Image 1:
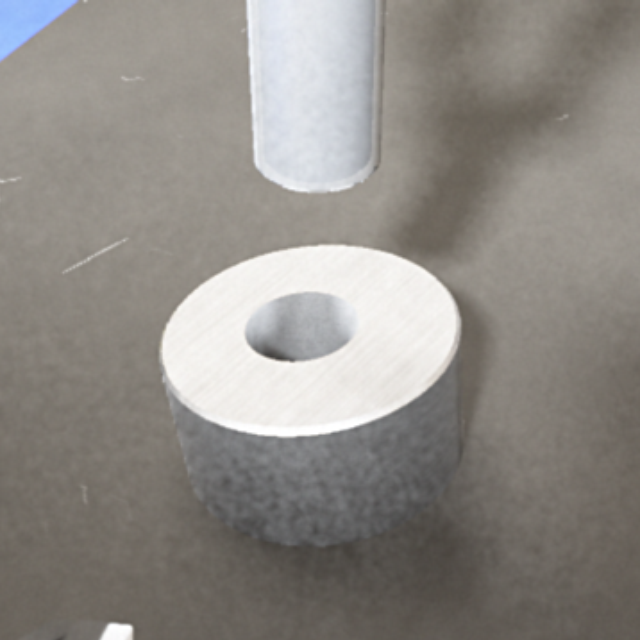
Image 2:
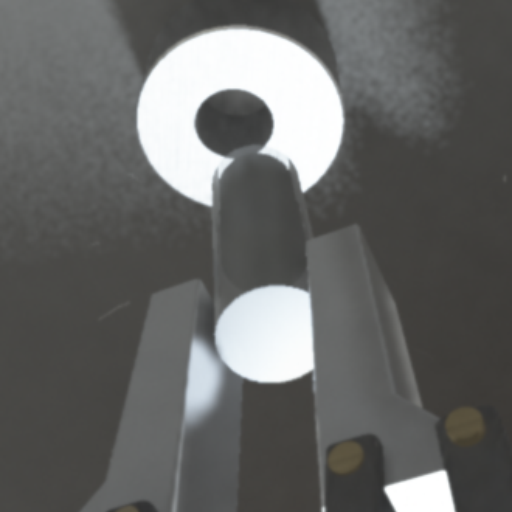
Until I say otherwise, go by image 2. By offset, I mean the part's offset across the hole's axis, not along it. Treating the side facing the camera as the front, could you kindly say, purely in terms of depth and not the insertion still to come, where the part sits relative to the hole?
In front of it

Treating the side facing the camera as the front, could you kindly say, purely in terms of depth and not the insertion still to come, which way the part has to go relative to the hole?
Toward the back

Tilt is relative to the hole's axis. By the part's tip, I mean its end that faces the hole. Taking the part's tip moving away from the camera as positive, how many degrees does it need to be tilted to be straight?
-4°

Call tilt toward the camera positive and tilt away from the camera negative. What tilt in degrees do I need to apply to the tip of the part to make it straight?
+4°

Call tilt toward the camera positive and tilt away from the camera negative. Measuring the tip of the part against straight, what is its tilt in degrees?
-4°

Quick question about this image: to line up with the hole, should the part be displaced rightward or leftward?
It should be displaced leftward.

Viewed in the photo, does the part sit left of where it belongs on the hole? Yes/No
No

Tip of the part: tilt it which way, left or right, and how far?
4° to the right

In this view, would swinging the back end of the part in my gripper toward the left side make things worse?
No

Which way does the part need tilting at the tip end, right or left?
Right
